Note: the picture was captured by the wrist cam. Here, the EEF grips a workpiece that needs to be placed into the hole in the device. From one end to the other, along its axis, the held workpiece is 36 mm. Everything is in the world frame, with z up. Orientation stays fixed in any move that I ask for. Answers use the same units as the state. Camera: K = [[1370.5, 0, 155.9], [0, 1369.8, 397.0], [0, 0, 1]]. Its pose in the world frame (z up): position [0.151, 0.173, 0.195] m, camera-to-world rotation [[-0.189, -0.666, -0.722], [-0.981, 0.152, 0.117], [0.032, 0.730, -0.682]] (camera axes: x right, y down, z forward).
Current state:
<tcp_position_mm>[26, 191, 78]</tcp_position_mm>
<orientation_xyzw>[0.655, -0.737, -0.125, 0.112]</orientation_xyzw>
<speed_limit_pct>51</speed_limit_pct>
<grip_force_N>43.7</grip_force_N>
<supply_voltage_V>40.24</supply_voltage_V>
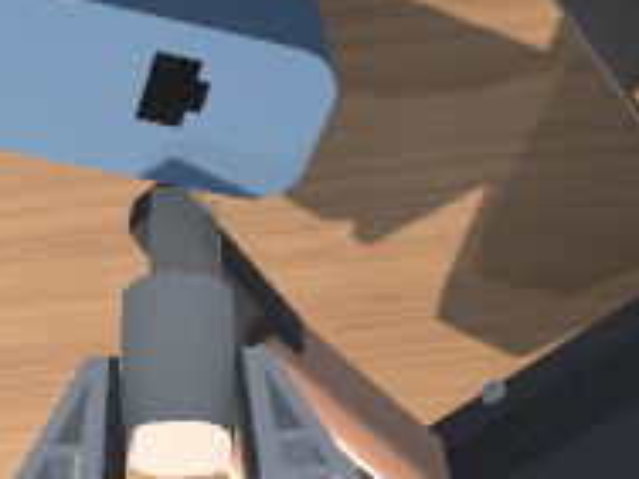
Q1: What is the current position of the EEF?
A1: [26, 191, 78]

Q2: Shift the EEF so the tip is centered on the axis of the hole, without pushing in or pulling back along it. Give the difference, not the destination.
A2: [0, 0, 0]
